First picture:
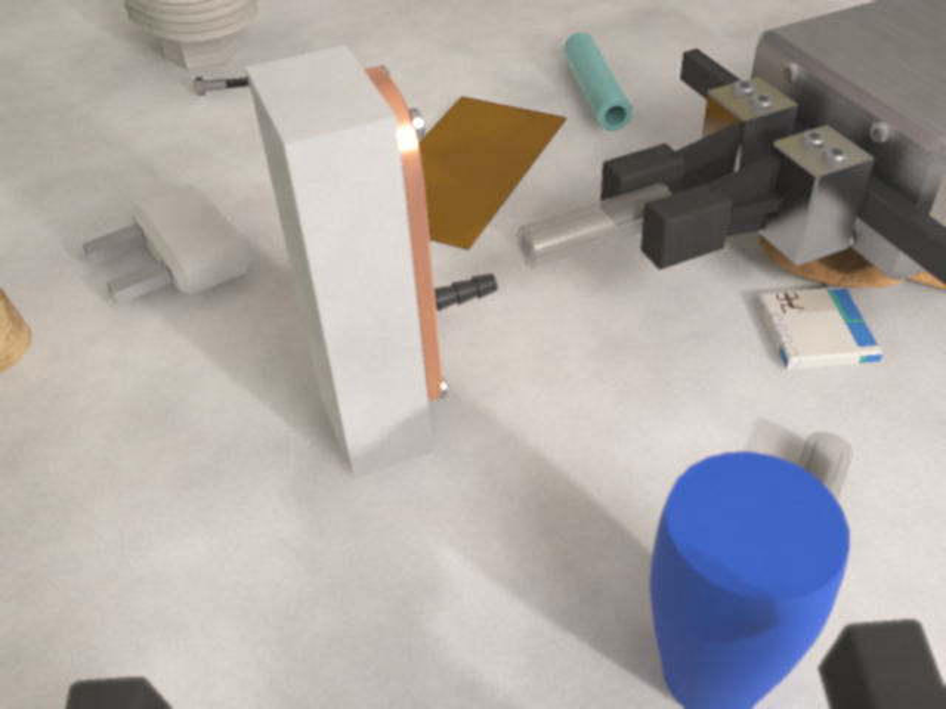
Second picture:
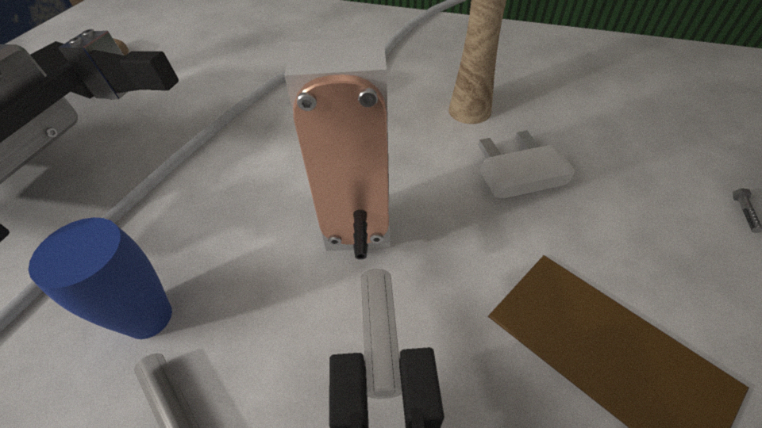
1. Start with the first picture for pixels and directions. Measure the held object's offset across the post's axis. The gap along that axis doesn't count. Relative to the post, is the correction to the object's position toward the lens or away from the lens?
Toward the lens
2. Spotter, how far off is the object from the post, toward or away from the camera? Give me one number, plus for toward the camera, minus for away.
-2.0 mm
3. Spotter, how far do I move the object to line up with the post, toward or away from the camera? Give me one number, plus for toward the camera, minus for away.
+2.0 mm
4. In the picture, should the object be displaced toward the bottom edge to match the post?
Yes
